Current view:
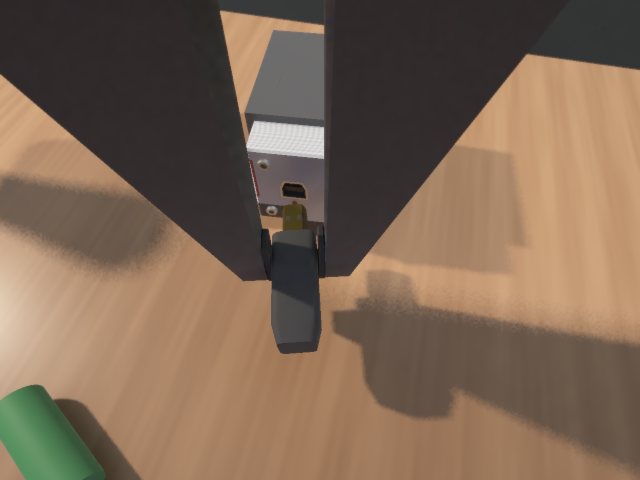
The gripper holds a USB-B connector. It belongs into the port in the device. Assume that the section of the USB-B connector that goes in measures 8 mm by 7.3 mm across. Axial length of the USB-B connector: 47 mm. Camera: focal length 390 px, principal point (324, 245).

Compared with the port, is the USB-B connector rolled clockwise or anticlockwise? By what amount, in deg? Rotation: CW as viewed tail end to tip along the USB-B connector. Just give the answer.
anticlockwise, 3 degrees
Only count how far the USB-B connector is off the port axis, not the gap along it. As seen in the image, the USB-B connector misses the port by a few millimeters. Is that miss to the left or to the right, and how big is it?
To the right, 2 mm
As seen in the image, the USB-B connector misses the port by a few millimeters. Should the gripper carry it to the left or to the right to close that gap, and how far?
To the left, 2 mm
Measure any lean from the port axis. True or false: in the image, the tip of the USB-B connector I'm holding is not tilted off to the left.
False
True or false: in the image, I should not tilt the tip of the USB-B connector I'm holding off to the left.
True
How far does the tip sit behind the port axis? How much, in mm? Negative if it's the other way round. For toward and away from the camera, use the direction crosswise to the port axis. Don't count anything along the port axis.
0
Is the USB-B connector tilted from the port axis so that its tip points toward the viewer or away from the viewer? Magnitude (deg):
away, 2 degrees
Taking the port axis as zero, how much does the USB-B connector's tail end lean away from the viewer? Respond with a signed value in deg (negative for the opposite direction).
-2
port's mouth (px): (293, 190)
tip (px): (294, 210)
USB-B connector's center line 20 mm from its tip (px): (295, 262)
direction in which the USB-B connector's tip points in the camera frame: [-0.06, -0.85, 0.53]
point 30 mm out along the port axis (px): (277, 265)
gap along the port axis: 9 mm
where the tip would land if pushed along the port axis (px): (298, 191)
